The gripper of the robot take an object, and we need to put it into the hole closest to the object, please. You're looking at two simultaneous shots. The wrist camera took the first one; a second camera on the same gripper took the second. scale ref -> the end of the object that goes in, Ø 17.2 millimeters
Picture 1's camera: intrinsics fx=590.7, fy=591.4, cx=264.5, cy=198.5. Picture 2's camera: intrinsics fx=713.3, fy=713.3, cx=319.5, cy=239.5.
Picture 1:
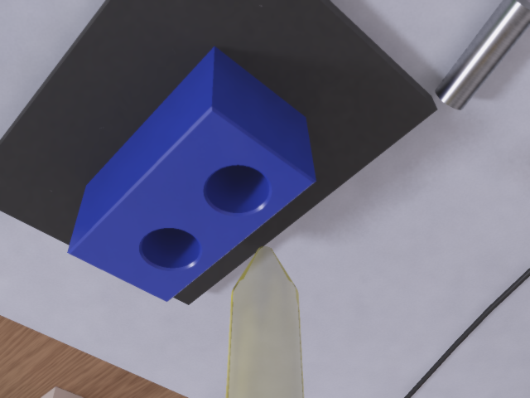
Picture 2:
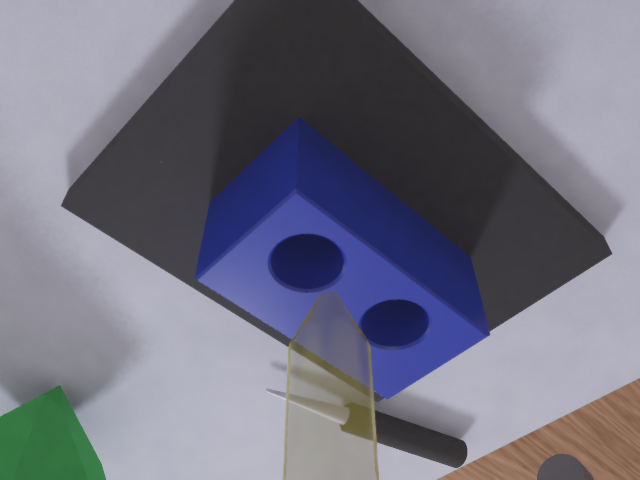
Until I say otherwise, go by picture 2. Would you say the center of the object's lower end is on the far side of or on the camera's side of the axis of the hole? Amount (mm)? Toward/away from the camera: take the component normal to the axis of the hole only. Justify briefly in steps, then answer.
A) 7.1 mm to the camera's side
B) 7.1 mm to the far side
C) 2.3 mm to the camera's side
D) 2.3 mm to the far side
Picture 2: tip at (328, 297), hole at (307, 264)
Picture 1: tip at (265, 251), hole at (237, 191)
Let g be the gap along the axis, d the offset away from picture 2's camera, and s the offset to the right in picture 2
s ≈ 5.1 mm
In picture 2 it looks 7.4 mm out along the axis: 0.66 g + 0.75 d - 0.02 s = 7.4
In picture 1 it looks 7.3 mm across the axis (right is positive): -1.0 d + 0.03 s = 7.3
Solving: g = 19.5 mm, d = -7.1 mm
So: A
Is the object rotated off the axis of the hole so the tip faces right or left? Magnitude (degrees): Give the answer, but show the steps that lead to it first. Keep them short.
Tip at (328, 297)
30 mm back along its center line: (330, 410)
If it were straight, that would be at (330, 406)
The difference has a component of 0.2 px left
At about 5.19 px/mm, that's 0.2 / 5.19 = 0.0 mm
Its rear end leans asin(0.0 / 30) = 0° that way
So: 0°
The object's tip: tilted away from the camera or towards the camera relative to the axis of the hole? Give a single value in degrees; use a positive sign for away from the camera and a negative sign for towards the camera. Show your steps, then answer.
Tip at (328, 297)
30 mm back along its center line: (330, 410)
If it were straight, that would be at (330, 406)
The difference has a component of 3.9 px away from the camera
At about 3.22 px/mm, that's 3.9 / 3.22 = 1.2 mm
Its rear end leans asin(1.2 / 30) = 2° that way, so its tip points towards the camera
So: -2
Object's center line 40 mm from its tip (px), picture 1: (265, 383)
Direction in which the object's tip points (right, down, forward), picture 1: [0.00, -0.67, 0.75]
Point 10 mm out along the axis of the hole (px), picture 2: (306, 291)
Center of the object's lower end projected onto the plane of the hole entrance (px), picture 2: (327, 242)
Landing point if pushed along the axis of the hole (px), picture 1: (262, 203)
